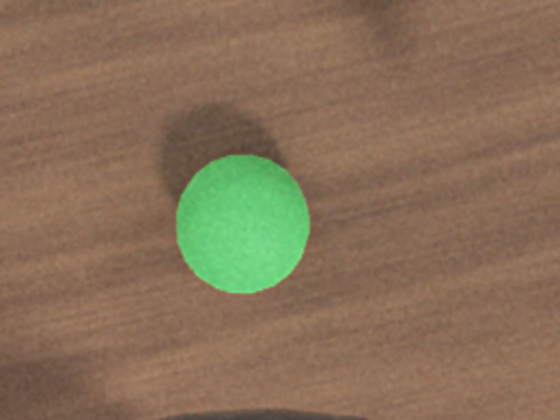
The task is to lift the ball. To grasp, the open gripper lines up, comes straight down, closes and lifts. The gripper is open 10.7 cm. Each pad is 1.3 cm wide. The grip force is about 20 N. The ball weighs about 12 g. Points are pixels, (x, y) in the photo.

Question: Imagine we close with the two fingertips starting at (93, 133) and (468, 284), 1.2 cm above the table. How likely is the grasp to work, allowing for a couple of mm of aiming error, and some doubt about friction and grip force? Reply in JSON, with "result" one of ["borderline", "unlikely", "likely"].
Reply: {"result": "likely"}
